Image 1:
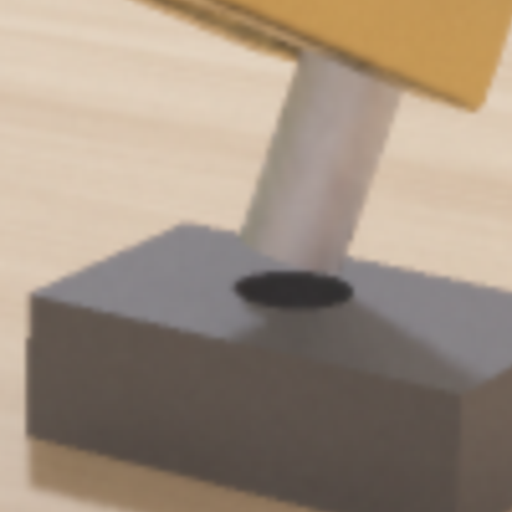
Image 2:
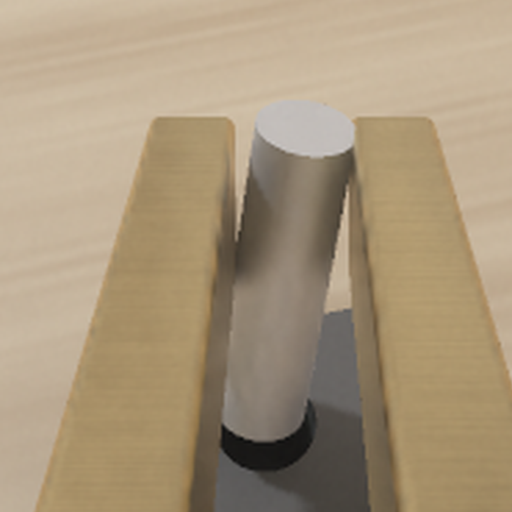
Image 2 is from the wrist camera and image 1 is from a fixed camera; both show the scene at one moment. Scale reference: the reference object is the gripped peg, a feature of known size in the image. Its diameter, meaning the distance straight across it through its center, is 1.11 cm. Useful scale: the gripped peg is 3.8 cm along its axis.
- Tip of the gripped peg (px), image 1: (290, 252)
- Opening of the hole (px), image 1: (293, 289)
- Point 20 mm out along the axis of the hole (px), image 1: (299, 100)
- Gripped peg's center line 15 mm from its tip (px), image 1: (337, 114)
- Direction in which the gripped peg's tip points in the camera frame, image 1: [-0.30, 0.93, 0.22]
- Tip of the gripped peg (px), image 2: (259, 404)
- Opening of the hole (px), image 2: (265, 422)
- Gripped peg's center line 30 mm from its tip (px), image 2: (295, 192)
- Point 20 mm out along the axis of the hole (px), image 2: (263, 324)
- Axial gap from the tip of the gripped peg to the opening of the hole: 3.8 mm
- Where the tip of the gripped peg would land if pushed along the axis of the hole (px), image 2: (259, 421)
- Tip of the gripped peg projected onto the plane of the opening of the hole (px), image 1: (289, 288)

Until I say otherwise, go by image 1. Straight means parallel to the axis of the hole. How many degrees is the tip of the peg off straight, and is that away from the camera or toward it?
6°, toward the camera

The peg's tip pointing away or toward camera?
toward

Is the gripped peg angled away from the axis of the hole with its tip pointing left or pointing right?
Left

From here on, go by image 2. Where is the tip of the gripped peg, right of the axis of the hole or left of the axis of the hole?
Left

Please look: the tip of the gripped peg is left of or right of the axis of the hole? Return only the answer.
Left
